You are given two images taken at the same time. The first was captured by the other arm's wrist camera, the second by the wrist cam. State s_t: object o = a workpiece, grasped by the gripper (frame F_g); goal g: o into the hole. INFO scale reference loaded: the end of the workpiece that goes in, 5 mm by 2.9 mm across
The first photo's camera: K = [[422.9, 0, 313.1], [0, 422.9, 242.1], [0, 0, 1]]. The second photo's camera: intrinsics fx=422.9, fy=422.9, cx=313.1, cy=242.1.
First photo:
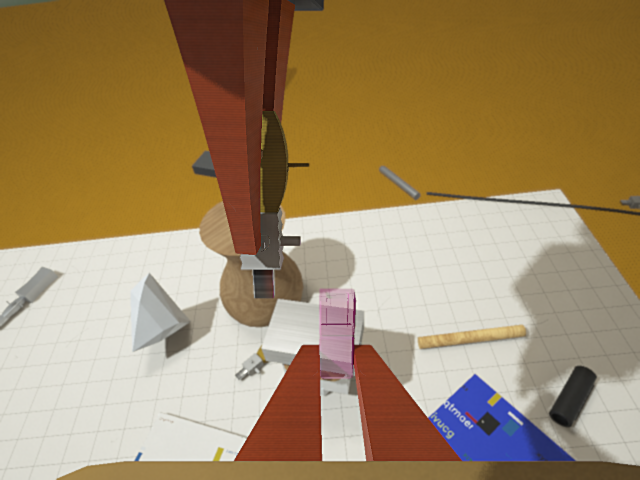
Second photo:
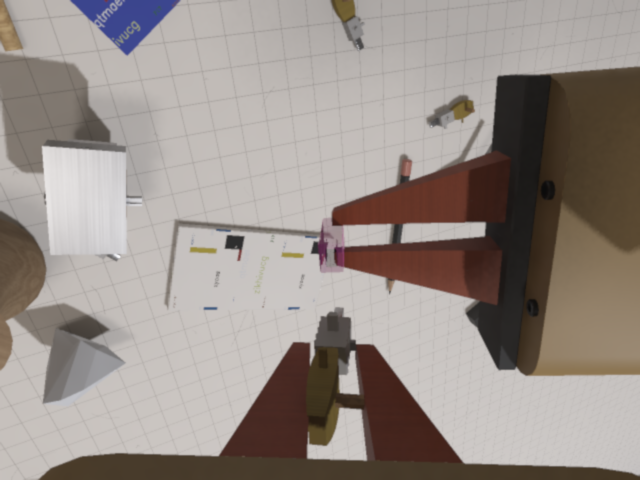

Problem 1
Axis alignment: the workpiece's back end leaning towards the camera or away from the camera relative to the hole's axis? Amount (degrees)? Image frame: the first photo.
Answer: 5° away

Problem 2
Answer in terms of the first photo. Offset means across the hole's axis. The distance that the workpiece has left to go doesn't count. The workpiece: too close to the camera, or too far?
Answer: Too close

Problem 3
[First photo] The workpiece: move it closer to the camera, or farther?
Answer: Farther

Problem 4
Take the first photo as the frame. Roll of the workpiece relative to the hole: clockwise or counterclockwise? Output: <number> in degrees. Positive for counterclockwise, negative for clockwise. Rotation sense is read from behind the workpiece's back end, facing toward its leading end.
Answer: -1
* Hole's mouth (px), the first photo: (337, 294)
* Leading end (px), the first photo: (264, 296)
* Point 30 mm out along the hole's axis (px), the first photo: (340, 176)
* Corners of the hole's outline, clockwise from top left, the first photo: (326, 291), (347, 291), (349, 297), (326, 297)
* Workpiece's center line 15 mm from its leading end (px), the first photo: (262, 238)
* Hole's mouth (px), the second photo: (331, 258)
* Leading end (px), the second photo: (339, 314)
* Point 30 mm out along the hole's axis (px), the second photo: (325, 314)
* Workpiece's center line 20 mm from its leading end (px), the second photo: (331, 356)
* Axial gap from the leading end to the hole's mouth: 0 mm
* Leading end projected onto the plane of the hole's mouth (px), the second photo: (339, 313)
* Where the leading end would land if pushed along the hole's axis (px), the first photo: (264, 297)

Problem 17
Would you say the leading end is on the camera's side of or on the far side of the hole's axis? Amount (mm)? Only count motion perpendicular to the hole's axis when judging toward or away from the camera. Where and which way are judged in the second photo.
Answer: 18 mm to the far side

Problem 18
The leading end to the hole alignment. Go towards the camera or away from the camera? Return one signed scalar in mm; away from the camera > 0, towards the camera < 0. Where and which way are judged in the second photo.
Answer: -18
